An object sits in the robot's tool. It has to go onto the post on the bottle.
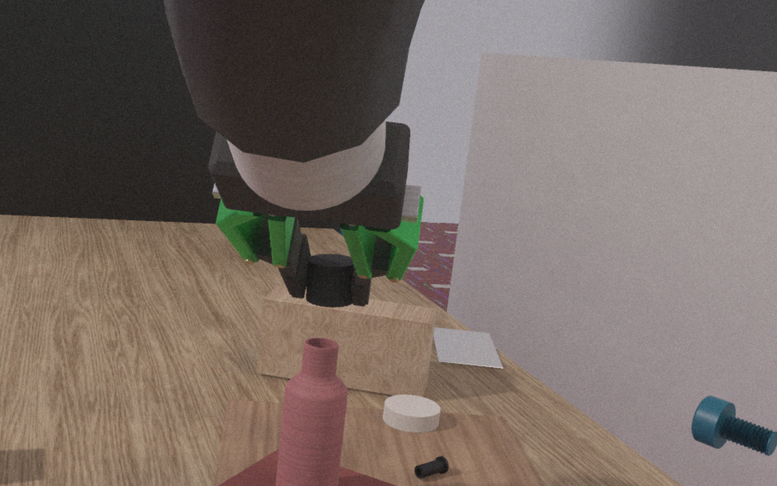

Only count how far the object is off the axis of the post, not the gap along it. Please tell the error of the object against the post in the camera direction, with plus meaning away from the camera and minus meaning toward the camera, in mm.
-5.3 mm

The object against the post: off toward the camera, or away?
toward the camera

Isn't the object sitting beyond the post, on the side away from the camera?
No

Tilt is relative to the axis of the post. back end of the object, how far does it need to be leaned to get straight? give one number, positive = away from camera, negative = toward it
+2°

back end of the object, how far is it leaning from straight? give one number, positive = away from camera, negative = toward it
-2°

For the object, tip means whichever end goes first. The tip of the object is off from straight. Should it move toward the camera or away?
toward

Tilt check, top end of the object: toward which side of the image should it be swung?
Right

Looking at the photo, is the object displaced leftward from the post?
No
